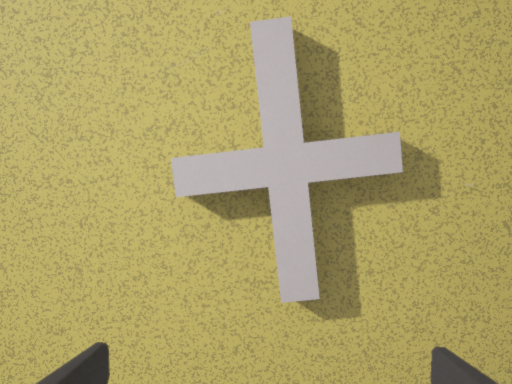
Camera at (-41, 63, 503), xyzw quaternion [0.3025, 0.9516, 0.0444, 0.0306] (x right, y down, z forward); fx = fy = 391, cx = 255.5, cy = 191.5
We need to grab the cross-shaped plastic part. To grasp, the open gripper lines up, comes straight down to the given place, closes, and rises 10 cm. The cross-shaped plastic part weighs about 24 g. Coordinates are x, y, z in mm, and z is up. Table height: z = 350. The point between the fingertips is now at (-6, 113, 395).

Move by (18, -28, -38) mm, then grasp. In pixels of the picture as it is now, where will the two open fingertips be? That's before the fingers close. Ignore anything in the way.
(68, 276) and (307, 278)

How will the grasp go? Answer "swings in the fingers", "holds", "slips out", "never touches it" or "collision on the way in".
collision on the way in
